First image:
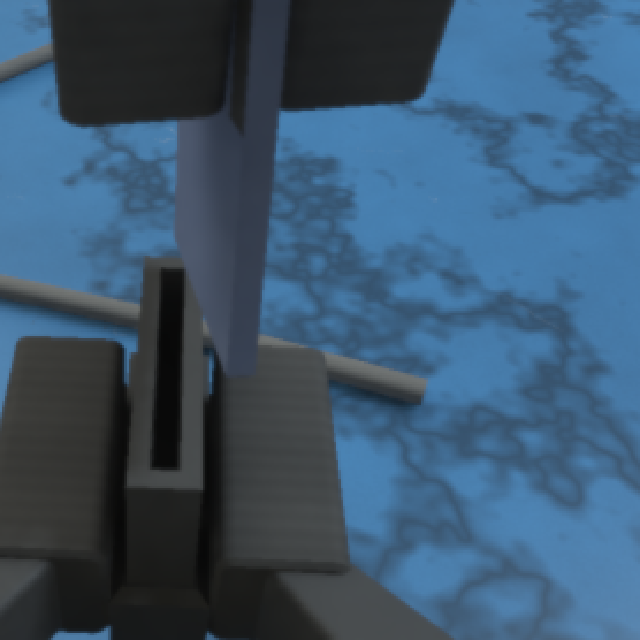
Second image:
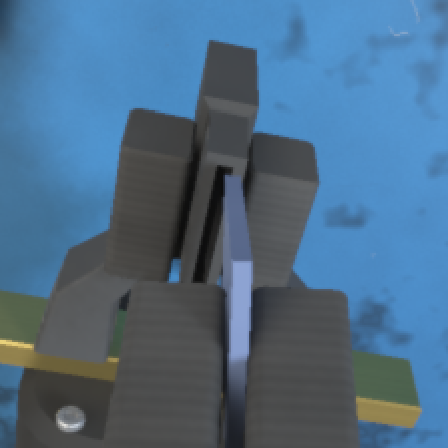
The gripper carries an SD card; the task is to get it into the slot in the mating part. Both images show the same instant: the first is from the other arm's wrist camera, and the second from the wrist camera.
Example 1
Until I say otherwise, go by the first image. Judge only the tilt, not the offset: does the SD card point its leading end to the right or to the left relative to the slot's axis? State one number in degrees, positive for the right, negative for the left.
1
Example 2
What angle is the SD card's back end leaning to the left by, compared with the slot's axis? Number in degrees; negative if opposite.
1
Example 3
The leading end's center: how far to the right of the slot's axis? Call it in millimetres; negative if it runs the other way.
3.0
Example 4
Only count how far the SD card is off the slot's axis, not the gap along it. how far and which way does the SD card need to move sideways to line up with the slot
3.0 mm left
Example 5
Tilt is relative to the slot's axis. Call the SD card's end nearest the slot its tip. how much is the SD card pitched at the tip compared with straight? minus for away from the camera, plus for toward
+13°
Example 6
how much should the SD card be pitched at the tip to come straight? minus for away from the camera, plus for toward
-13°
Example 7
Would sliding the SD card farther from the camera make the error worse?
Yes
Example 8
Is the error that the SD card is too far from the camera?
Yes
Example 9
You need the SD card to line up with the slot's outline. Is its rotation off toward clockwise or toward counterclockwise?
It's off toward counterclockwise.
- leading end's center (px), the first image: (208,298)
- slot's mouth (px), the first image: (169,357)
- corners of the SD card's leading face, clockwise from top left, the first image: (173,238), (195,237), (254,377), (226,378)
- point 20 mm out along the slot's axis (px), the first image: (177,158)
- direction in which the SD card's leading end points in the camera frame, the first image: [-0.01, 0.85, 0.52]
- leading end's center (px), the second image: (230,257)
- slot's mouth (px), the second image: (209,237)
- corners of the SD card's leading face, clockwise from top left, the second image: (225,174), (240,175), (235,332), (221,332)
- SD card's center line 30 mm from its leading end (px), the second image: (237,359)
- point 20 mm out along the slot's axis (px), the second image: (203,322)
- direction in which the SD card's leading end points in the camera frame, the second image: [-0.01, -0.41, 0.91]
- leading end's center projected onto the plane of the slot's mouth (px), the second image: (230,234)
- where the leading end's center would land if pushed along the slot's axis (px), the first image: (204,349)
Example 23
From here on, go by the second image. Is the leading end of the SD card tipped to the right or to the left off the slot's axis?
left
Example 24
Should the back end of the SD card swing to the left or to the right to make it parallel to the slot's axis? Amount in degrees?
left, 2 degrees
